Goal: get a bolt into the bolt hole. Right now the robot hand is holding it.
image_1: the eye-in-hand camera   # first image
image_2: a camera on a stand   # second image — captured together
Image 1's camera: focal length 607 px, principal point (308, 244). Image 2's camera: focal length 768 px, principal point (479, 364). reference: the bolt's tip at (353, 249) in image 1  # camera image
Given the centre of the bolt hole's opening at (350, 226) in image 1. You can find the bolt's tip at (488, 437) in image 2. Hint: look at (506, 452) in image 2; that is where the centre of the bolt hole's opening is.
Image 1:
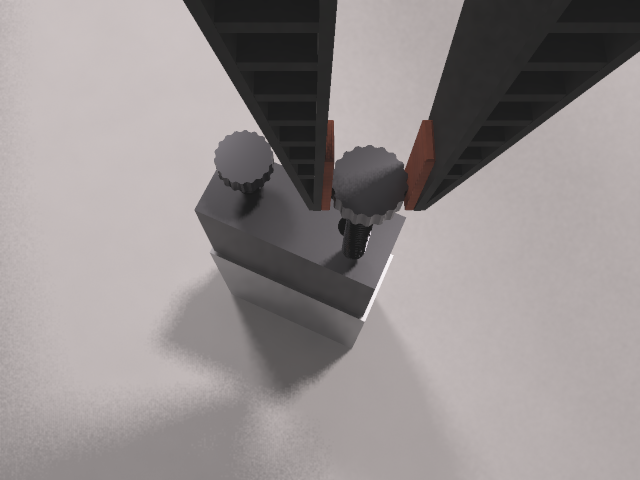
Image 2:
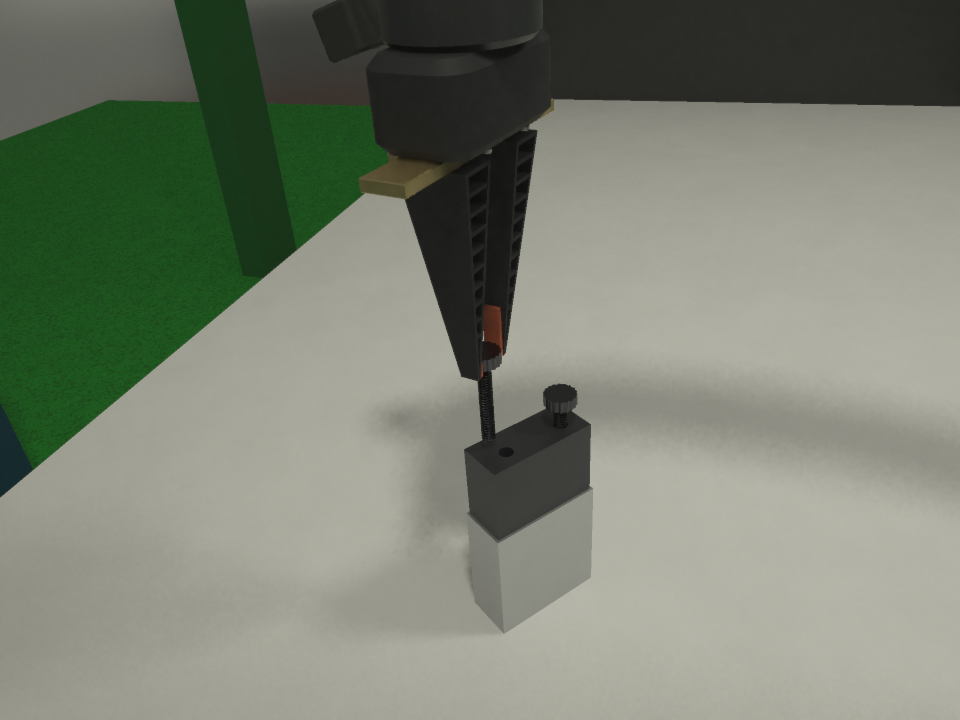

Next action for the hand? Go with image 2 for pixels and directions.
Move the bolt 9 mm right and 5 mm to the near side. Then slide it straight in.
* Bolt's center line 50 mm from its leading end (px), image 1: (367, 190)
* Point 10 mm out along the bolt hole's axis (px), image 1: (352, 216)
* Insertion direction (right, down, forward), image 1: [0.00, 0.31, 0.95]
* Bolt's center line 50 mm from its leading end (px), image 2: (483, 361)
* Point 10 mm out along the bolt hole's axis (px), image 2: (505, 437)
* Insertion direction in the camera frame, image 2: [0.06, 0.84, 0.54]
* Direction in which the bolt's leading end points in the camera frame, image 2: [0.06, 0.84, 0.54]
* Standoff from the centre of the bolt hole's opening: 7 mm
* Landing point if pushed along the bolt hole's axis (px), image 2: (489, 447)
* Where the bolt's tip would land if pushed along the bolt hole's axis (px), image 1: (352, 255)
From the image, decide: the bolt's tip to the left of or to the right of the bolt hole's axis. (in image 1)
Right
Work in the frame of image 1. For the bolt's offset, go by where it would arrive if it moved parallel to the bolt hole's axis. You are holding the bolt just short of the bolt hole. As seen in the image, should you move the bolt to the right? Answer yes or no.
No
